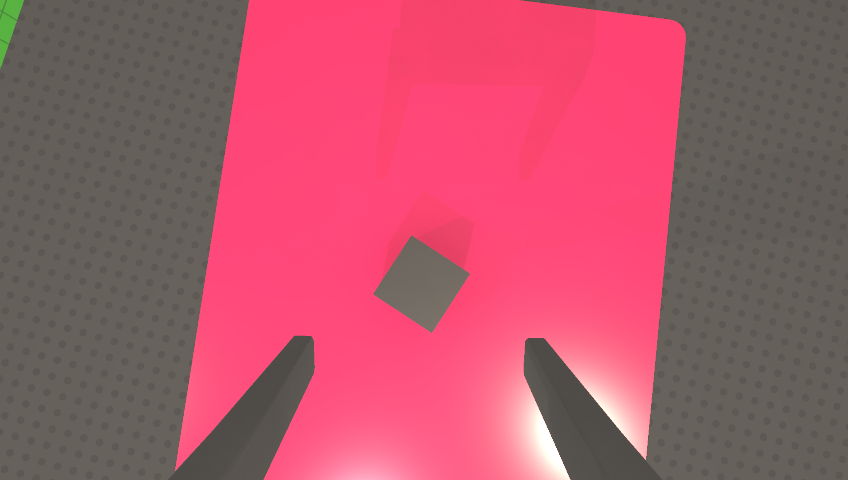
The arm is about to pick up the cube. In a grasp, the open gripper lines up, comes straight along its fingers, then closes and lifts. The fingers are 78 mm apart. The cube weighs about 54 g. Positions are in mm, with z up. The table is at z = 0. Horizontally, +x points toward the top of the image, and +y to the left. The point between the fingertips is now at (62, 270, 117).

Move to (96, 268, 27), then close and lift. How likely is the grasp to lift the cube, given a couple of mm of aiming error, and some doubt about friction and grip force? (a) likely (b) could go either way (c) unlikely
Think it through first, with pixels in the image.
Open fingertips: (356, 262) and (489, 264)
Their height above the table: 27 mm
Way in: clear.
The fingers overlap it by 15 mm from their tips.
Width at the pads: 49 mm
Once gripped, the pads press on it about 15° from head-on.
Weight: about 54 g
Center of mass: (421, 282)
The pads can hold that.
Answer: a

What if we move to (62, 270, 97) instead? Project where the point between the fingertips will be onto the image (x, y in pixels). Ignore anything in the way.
(419, 344)

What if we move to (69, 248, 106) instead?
(475, 330)

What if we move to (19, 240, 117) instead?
(500, 473)

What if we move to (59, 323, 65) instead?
(311, 337)
